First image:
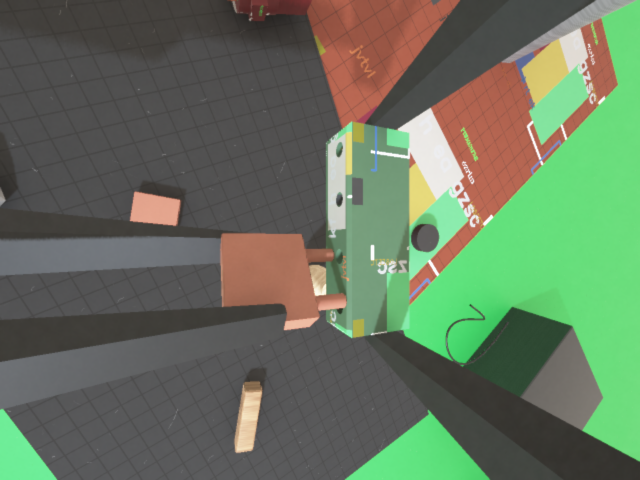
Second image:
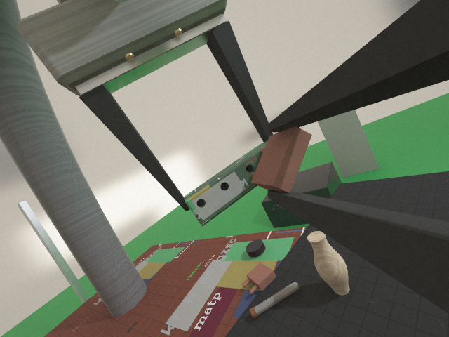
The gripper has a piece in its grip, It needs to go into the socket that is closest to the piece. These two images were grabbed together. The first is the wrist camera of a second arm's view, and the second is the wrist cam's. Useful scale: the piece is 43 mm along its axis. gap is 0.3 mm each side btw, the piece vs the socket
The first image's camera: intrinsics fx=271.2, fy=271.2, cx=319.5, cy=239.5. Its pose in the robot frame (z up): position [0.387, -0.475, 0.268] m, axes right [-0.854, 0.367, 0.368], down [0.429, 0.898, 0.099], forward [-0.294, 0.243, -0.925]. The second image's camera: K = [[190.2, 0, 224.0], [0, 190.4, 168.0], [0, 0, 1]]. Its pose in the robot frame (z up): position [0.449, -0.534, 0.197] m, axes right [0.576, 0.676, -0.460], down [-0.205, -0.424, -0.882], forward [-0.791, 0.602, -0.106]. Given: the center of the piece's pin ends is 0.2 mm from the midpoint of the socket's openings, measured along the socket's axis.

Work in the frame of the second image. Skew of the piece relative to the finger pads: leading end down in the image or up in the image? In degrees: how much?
1° down
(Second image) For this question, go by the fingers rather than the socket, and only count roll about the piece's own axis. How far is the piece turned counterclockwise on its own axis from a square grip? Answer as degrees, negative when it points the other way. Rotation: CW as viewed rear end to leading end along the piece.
-24
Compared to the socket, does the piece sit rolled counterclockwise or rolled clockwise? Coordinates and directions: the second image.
Counterclockwise
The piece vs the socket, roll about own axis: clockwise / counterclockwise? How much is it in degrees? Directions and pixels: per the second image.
33° counterclockwise
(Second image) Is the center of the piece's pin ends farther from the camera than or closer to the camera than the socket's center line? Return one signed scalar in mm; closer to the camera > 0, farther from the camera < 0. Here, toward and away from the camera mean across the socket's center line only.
1.2
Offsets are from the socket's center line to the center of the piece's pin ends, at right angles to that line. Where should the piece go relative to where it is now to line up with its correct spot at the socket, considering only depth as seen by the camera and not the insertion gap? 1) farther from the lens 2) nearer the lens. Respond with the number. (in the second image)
1
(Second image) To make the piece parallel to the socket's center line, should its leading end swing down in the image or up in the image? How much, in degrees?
0°
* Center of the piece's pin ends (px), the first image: [337, 276]
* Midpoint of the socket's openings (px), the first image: [339, 281]
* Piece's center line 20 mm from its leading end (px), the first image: [288, 279]
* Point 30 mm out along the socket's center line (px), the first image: [261, 286]
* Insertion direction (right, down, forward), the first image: [0.92, 0.00, 0.39]
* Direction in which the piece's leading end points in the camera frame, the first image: [0.92, 0.00, 0.39]
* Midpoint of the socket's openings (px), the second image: [260, 161]
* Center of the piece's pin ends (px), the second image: [259, 163]
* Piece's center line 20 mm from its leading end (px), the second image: [272, 161]
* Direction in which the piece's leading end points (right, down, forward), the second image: [-0.22, 0.02, 0.98]
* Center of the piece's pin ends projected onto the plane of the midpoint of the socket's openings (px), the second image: [259, 163]
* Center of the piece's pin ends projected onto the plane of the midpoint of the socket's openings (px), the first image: [338, 276]
